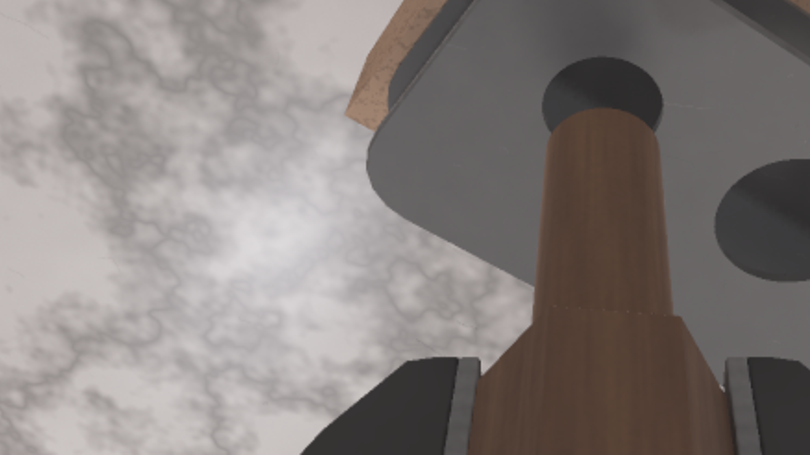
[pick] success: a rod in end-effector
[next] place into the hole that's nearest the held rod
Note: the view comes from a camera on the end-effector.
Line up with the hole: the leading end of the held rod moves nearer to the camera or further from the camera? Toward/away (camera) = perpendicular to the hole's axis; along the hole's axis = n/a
further

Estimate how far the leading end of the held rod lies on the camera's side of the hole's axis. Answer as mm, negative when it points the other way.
1.9
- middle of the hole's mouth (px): [602, 108]
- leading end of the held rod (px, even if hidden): [602, 147]
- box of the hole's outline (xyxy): [542, 56, 663, 156]
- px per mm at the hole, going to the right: 6.7
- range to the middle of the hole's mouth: 14.9 cm
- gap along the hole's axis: 11.8 mm
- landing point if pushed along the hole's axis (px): [602, 97]
